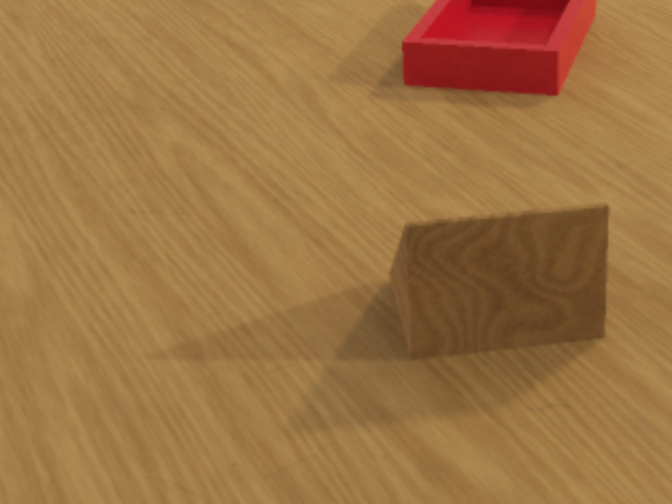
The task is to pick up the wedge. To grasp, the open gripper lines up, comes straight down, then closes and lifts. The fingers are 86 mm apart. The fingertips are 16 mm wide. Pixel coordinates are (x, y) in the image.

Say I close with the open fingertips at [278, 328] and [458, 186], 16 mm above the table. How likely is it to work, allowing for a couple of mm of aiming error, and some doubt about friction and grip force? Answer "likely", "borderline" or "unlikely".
unlikely
